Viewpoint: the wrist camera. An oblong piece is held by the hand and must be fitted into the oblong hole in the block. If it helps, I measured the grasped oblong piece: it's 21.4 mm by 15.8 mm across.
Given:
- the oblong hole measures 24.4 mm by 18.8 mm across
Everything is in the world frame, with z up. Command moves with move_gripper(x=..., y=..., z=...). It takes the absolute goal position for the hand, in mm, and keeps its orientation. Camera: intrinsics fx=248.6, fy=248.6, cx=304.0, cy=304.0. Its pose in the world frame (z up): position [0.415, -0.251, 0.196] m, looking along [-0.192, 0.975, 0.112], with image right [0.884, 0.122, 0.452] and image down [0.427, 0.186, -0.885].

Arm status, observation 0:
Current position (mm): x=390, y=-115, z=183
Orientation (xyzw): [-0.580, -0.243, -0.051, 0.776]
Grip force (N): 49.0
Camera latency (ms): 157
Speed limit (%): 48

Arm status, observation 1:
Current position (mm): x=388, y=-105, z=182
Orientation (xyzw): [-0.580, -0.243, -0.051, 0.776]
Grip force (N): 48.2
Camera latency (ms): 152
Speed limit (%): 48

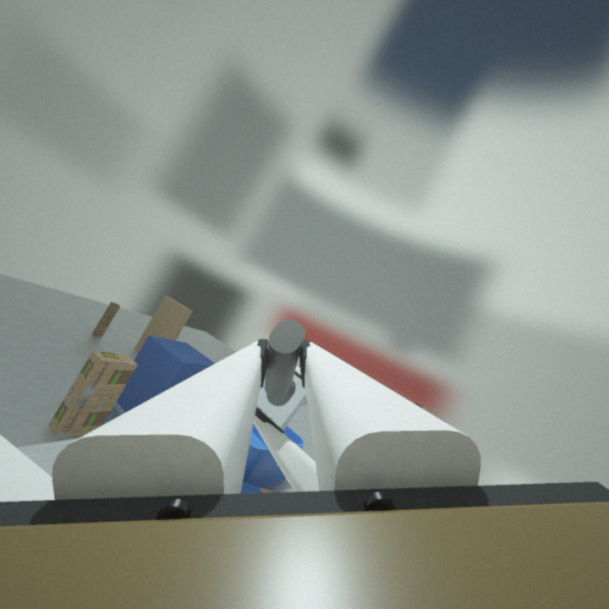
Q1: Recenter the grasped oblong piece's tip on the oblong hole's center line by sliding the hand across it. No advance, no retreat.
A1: move_gripper(x=389, y=-104, z=185)

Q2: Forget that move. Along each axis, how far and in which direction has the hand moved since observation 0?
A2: x=-2, y=10, z=-1

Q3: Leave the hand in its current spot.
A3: move_gripper(x=388, y=-105, z=182)
